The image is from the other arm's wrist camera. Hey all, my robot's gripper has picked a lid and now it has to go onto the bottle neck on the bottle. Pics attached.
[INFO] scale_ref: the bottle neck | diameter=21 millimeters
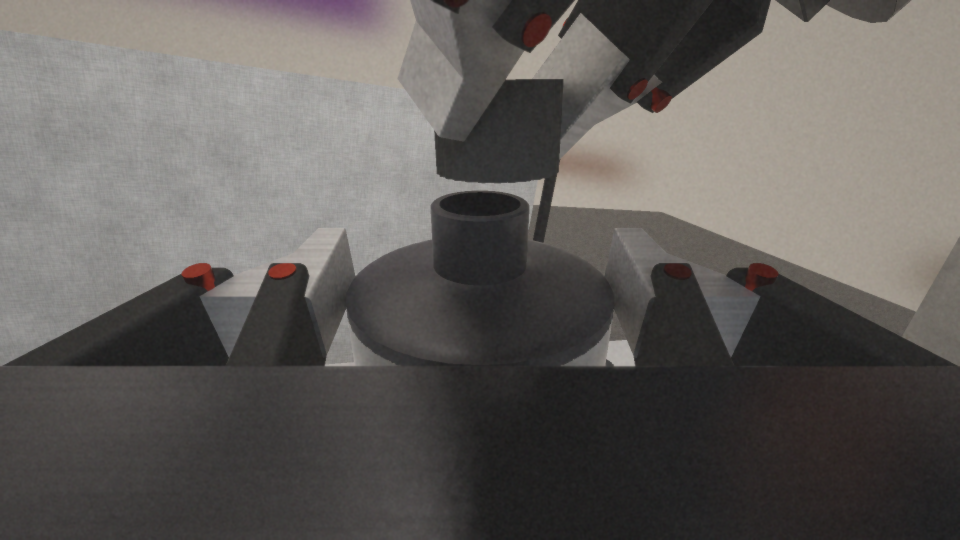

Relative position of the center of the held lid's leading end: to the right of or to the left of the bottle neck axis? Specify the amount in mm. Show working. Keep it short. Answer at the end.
Leading end at (497, 170), bottle neck at (479, 203)
Gap along the axis ≈ 6.5 mm
Pushed straight on, it lands at (496, 201)
Its miss has a component of 16.8 px right
Scale that way ≈ 4.69 px/mm
Offset = 16.8 / 4.69 = 3.6 mm
Answer: 3.6 mm right

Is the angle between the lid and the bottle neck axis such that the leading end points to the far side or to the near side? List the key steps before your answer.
Leading end at (497, 170)
10 mm back along its center line: (497, 119)
If it were straight, that would be at (498, 120)
The difference has a component of 0.3 px to the far side
At about 0.6 px/mm, that's 0.3 / 0.6 = 0.5 mm
Its rear end leans asin(0.5 / 10) = 3° that way, so its leading end points to the near side
Answer: near side

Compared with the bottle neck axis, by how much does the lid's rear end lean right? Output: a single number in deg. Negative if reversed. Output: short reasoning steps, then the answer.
Leading end at (497, 170)
10 mm back along its center line: (497, 119)
If it were straight, that would be at (498, 120)
The difference has a component of 1.0 px left
At about 5.04 px/mm, that's 1.0 / 5.04 = 0.2 mm
Its rear end leans asin(0.2 / 10) = 1° that way, so its leading end points right
Answer: -1

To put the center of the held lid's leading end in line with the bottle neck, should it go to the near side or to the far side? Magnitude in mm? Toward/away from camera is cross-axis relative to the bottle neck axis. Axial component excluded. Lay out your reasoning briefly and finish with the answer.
Leading end at (497, 170), bottle neck at (479, 203)
Gap along the axis ≈ 6.5 mm
Pushed straight on, it lands at (496, 201)
Its miss has a component of 2.1 px to the far side
Scale that way ≈ 1.36 px/mm
Offset = 2.1 / 1.36 = 1.5 mm
Answer: 1.5 mm to the near side

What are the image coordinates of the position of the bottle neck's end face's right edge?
(527, 203)

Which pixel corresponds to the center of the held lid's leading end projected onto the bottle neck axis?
(479, 172)
